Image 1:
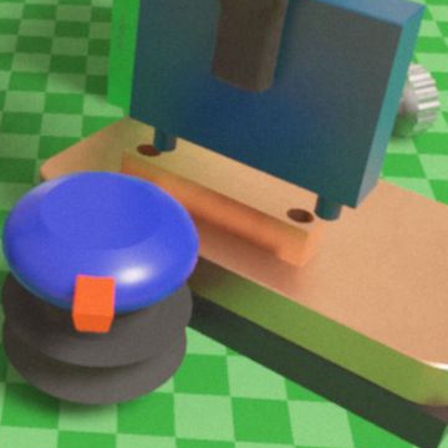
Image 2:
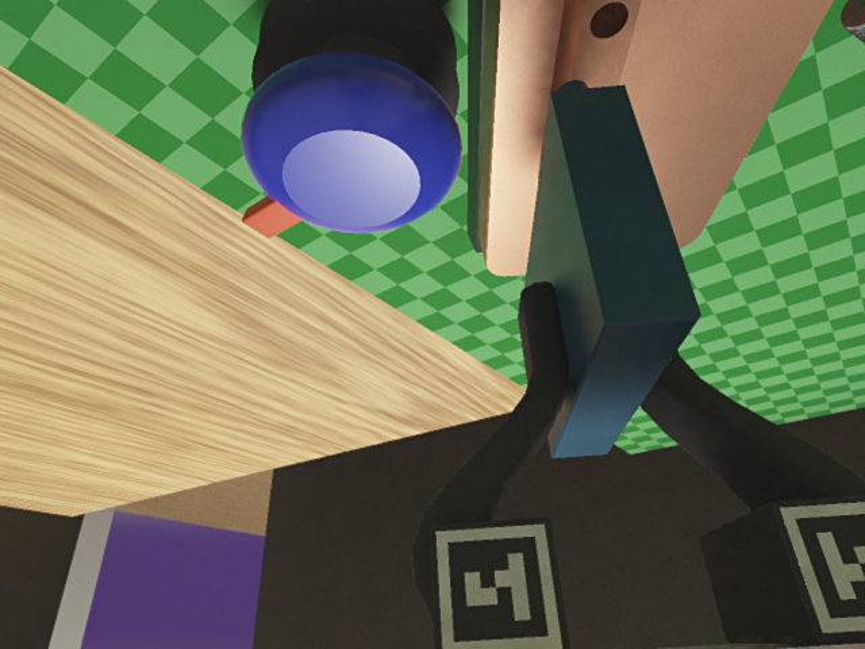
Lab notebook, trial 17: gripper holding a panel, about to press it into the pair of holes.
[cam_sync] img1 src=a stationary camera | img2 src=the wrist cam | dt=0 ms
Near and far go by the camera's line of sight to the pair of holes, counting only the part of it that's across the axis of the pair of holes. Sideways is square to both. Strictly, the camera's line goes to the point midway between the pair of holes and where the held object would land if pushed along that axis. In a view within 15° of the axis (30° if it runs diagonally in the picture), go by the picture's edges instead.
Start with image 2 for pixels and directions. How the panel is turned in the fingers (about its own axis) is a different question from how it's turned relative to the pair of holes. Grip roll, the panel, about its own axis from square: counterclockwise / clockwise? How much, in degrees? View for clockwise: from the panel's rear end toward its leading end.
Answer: 0°
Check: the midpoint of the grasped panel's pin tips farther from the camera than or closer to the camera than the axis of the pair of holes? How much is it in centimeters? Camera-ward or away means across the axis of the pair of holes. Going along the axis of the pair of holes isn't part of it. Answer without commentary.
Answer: Farther, 0.5 cm
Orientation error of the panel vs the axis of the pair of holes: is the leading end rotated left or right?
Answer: Right
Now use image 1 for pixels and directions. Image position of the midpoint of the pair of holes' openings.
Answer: [221, 181]
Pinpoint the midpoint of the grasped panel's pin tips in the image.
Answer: [242, 179]
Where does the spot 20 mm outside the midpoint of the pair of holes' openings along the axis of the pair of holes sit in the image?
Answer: [235, 114]
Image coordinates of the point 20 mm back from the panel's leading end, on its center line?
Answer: [254, 111]
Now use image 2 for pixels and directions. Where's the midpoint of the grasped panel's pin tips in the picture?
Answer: [556, 177]
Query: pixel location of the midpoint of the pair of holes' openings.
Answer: [586, 120]
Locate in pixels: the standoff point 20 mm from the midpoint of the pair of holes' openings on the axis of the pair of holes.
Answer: [613, 187]
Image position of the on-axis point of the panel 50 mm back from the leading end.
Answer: [600, 379]
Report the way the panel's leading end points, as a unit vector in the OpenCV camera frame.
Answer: [-0.05, -0.87, 0.49]
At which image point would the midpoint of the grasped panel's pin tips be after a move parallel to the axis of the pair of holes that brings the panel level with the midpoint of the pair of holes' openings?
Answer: [548, 154]
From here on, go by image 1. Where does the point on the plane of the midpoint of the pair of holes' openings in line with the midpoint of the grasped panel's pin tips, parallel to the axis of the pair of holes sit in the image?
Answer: [236, 204]
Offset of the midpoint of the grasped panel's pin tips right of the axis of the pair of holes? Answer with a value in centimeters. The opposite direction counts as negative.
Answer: 0.5
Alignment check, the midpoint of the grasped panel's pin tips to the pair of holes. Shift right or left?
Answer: Left
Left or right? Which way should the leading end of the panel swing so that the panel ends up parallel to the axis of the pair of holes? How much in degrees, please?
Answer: Left, 2°
